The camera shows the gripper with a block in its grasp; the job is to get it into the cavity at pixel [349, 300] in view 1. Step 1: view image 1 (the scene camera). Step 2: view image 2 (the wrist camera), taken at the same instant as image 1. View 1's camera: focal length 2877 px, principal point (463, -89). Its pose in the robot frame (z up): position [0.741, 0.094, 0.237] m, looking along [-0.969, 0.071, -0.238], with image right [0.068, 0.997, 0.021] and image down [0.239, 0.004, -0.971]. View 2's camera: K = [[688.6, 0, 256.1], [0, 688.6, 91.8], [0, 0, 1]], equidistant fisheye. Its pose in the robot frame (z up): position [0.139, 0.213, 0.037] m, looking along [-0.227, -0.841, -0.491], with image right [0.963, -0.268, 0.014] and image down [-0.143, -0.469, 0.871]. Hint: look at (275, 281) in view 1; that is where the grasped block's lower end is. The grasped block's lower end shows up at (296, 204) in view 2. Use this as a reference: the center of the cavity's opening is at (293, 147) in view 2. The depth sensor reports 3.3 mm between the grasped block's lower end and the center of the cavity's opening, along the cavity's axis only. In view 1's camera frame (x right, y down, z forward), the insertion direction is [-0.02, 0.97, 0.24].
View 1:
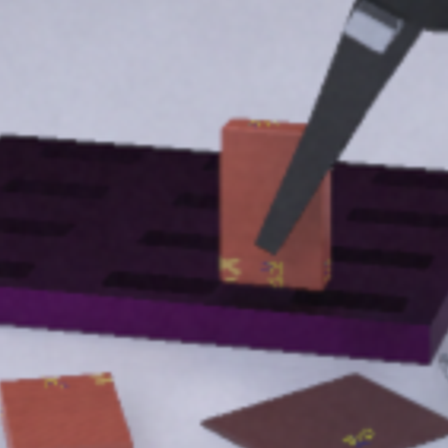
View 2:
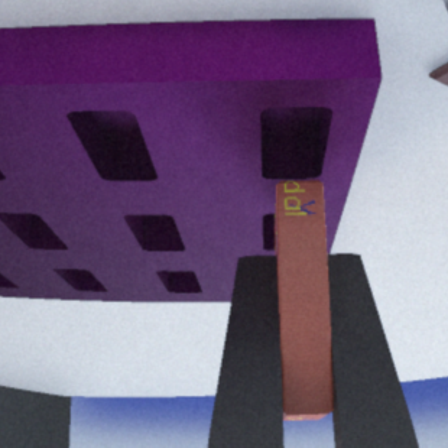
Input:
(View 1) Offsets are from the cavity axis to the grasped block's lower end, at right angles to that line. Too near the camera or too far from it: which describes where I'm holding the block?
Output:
Too far from it.
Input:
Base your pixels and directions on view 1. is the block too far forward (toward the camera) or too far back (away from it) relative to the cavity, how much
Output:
too far back, 3.1 mm
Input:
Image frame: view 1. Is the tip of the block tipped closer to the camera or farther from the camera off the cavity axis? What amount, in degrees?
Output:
0°
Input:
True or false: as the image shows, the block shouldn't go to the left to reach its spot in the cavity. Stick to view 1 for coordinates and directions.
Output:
True
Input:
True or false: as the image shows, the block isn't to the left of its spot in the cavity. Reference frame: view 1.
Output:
False
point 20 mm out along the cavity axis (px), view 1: (350, 218)
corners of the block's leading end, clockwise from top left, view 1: (231, 272), (327, 281), (320, 290), (223, 282)
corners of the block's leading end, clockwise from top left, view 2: (280, 180), (318, 179), (310, 223), (278, 224)
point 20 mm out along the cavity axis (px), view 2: (298, 269)
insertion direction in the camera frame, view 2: [-0.01, -0.87, 0.49]
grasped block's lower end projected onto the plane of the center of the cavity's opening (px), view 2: (296, 187)
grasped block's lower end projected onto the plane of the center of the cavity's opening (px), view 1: (275, 295)
